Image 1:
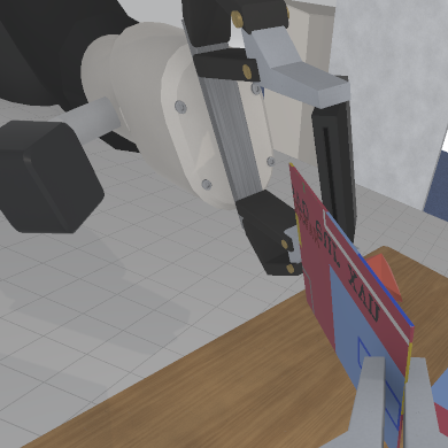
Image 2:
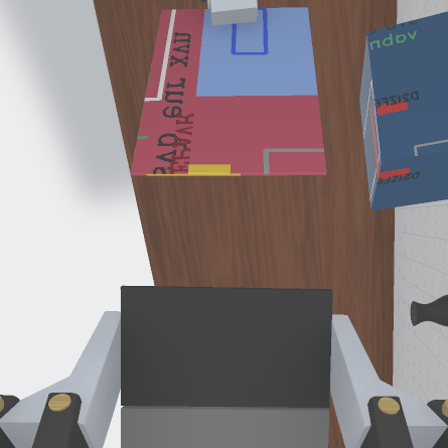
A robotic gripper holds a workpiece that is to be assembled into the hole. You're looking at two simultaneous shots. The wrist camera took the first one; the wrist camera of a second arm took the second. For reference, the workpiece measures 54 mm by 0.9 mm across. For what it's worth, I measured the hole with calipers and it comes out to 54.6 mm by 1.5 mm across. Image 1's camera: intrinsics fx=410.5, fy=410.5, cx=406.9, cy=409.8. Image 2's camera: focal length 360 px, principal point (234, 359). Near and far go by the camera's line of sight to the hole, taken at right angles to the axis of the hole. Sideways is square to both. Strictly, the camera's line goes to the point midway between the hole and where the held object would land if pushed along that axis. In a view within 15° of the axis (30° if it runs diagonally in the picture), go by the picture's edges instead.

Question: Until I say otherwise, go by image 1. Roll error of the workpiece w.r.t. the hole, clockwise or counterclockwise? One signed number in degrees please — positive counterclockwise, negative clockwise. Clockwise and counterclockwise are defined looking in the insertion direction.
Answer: -3

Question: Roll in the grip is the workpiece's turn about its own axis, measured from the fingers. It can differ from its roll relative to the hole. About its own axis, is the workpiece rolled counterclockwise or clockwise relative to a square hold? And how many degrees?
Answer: Clockwise, 3°

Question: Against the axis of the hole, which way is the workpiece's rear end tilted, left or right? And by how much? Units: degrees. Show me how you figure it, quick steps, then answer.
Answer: Tip at (300, 241)
50 mm back along its center line: (351, 323)
If it were straight, that would be at (274, 330)
The difference has a component of 72.4 px right
At about 3.41 px/mm, that's 72.4 / 3.41 = 21.2 mm
Its rear end leans asin(21.2 / 50) = 25° that way, so its tip points left
=> Right, 25°
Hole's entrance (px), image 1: (333, 203)
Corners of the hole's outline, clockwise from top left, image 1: (323, 131), (327, 131), (340, 260), (337, 260)
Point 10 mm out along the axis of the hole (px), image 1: (330, 215)
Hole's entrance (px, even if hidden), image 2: (227, 289)
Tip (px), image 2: (227, 174)
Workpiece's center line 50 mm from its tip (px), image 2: (232, 67)
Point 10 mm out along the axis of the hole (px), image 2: (227, 256)
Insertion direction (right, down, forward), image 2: [-0.01, 1.00, 0.05]
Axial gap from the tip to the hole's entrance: 30.1 mm
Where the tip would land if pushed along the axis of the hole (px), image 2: (226, 284)
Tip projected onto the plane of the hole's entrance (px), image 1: (310, 202)

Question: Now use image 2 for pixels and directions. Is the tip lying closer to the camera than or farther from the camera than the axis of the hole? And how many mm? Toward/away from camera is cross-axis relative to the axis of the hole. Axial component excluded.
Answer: Closer, 9.2 mm
